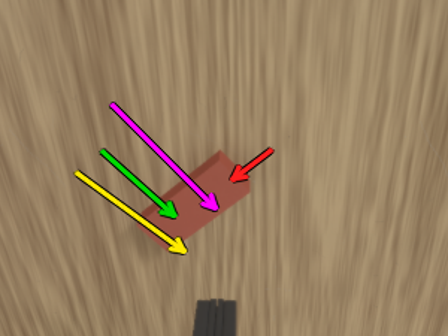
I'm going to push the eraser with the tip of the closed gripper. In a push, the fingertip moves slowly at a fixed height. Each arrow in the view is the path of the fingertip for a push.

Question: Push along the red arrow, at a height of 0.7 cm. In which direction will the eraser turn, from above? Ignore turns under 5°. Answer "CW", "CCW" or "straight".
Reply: straight
